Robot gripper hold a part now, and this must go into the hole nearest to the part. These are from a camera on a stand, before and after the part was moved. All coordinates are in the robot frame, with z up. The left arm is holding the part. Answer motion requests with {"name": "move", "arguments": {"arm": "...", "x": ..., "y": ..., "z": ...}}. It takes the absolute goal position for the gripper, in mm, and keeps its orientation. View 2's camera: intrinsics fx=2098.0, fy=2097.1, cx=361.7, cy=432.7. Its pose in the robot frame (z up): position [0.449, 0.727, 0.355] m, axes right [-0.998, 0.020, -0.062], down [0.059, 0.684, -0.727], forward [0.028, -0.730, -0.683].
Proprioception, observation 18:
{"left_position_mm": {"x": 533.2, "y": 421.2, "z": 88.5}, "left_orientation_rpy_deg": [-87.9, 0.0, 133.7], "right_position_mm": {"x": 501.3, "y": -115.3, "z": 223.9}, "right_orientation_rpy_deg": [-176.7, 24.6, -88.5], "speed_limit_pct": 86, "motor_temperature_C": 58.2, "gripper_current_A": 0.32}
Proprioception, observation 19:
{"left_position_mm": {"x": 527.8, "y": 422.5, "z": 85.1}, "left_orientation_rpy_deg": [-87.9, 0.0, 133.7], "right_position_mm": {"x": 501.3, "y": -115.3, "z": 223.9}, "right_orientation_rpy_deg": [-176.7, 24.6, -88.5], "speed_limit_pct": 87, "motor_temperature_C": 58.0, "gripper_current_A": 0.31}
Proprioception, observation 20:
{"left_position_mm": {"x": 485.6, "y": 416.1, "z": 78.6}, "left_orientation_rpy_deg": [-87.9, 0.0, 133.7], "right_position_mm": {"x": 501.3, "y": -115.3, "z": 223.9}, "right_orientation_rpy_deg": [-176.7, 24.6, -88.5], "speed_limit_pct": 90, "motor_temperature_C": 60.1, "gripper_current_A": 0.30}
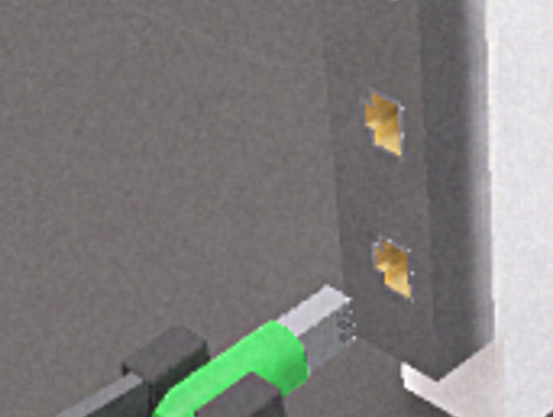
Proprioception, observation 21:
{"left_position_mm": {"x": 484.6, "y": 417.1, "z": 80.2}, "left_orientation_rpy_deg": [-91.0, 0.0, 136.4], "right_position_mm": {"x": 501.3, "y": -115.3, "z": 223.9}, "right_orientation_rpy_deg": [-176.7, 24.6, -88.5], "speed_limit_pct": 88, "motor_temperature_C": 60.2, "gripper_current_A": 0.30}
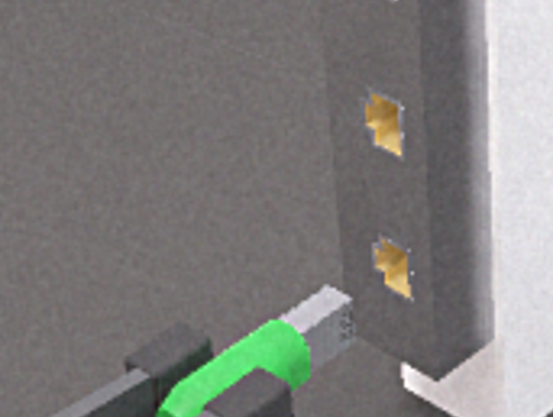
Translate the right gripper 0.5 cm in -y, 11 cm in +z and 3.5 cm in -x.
{"name": "move", "arguments": {"arm": "right", "x": 466.3, "y": -120.3, "z": 333.9}}

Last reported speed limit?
88%

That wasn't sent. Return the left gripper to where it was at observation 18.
{"name": "move", "arguments": {"arm": "left", "x": 533.2, "y": 421.2, "z": 88.5}}
